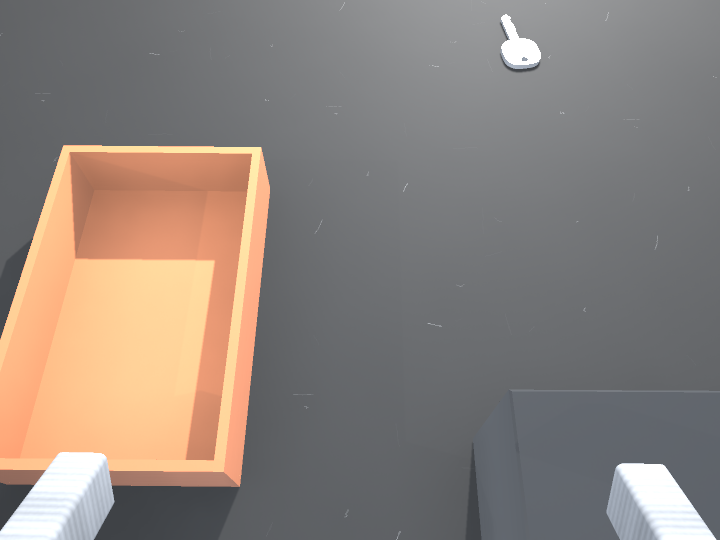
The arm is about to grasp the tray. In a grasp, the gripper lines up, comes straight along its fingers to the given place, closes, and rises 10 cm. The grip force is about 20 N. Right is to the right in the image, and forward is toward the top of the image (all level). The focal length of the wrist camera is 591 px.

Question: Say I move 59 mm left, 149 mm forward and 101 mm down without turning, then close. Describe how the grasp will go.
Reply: It's held firmly, and lifts cleanly.

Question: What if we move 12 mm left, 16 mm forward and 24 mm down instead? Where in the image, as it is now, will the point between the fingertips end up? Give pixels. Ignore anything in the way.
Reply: [314, 437]

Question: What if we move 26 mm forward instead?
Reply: [360, 368]

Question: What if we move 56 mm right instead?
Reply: [624, 484]

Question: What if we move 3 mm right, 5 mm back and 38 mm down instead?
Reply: [370, 526]

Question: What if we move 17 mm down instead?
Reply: [359, 495]
